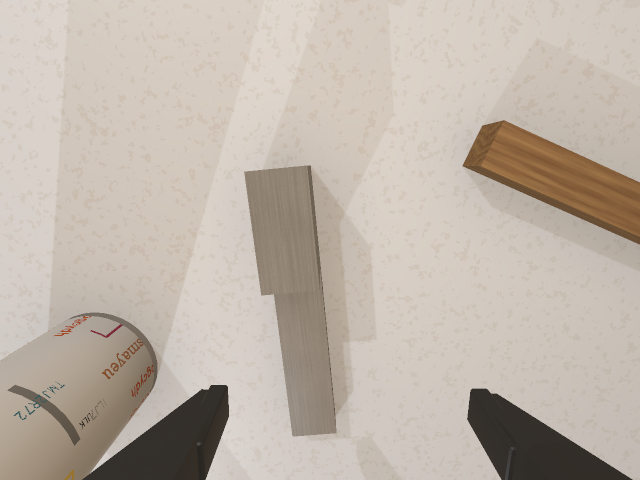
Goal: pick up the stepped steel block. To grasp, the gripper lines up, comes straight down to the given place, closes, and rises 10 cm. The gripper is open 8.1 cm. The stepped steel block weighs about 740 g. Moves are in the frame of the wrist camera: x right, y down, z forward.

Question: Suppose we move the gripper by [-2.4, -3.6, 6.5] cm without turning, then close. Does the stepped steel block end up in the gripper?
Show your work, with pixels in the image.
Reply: Open fingertips: [216, 274] and [370, 276]
Their height above the table: 1.2 cm
Way in: clear.
The fingers overlap it by 3.2 cm from their tips.
Width at the pads: 2.6 cm
Once gripped, the pads press on it about 5° from head-on.
Weight: about 740 g
Center of mass: [295, 275], 0.1 cm horizontally from the middle of where it's gripped
The pads can hold that.
Answer: Yes.

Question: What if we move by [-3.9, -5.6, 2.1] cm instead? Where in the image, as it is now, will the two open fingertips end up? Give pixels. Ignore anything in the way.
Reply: [144, 236] and [348, 238]

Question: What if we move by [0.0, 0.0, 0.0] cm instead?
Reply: [229, 400] and [467, 403]

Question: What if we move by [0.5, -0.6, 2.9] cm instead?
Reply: [258, 355] and [451, 357]

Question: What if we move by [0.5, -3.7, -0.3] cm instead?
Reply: [241, 293] and [487, 296]

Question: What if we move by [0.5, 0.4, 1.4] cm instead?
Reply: [252, 393] and [466, 397]

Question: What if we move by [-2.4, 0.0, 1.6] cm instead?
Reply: [178, 381] and [388, 384]

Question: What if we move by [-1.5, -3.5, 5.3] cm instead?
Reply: [226, 279] and [391, 281]
